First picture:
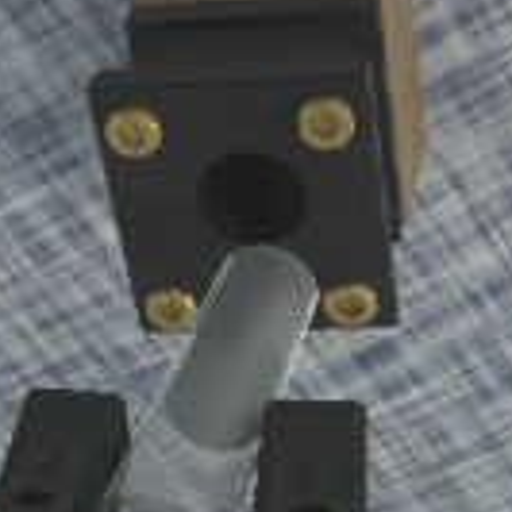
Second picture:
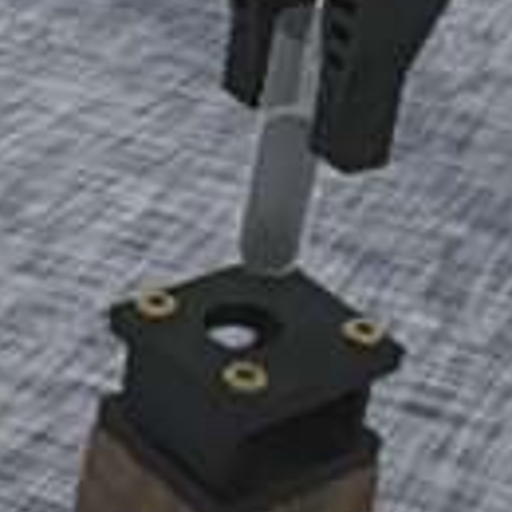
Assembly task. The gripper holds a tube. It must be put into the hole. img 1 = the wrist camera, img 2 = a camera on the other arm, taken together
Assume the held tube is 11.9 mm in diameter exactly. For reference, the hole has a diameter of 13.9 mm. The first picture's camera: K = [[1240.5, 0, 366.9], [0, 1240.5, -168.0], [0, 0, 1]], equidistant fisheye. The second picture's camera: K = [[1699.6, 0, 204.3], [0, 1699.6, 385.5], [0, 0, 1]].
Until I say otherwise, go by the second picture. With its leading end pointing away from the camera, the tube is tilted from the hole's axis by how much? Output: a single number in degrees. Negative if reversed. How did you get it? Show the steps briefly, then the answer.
Leading end at (266, 256)
30 mm back along its center line: (298, 109)
If it were straight, that would be at (295, 98)
The difference has a component of 9.7 px towards the camera
At about 2.83 px/mm, that's 9.7 / 2.83 = 3.4 mm
Its tail end leans asin(3.4 / 30) = 7° that way, so its leading end points away from the camera
Answer: +7
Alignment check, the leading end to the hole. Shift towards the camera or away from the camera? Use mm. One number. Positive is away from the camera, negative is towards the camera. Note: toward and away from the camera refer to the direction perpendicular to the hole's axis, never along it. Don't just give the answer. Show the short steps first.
The second picture: leading end at (266, 256), hole at (243, 325)
The first picture: leading end at (269, 283), hole at (251, 199)
Let g be the gap along the axis, d the offset away from the second picture's camera, and s the offset to the right in the second picture
s ≈ 1.7 mm
In the second picture it looks 12.1 mm out along the axis: 0.83 g + 0.56 d = 12.1
In the first picture it looks 4.5 mm across the axis (right is positive): 0.9 d - 0.44 s = 4.5
Solving: g = 10.6 mm, d = 5.8 mm
Answer: -5.8
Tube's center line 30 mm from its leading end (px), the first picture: (201, 440)
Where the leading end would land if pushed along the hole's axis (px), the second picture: (256, 308)
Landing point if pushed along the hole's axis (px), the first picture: (280, 234)
